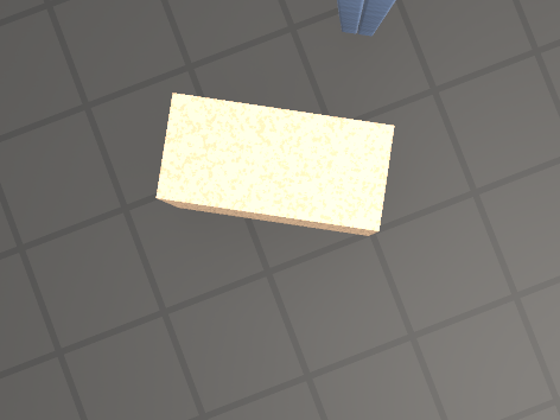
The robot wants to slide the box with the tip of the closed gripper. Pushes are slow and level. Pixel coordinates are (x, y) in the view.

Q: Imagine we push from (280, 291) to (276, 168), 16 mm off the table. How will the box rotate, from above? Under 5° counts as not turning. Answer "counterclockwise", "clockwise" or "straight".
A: straight
